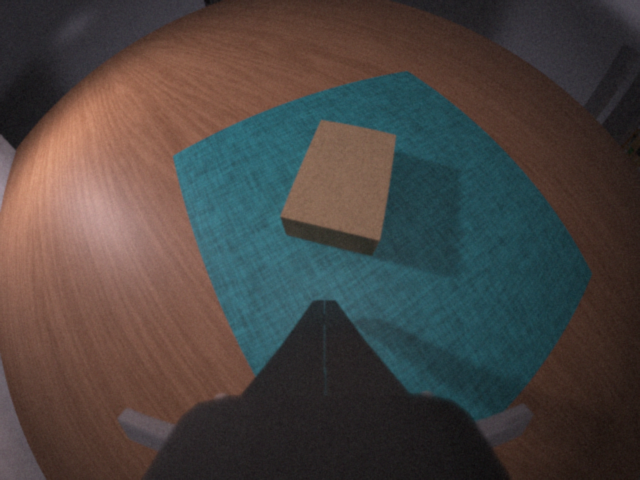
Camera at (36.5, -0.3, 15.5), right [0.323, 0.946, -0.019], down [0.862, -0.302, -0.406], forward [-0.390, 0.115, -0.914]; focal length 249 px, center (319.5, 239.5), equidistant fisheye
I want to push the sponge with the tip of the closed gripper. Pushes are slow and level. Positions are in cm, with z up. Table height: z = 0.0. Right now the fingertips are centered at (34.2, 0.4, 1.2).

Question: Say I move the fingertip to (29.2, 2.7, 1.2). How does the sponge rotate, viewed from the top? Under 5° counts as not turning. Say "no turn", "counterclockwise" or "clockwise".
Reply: no turn
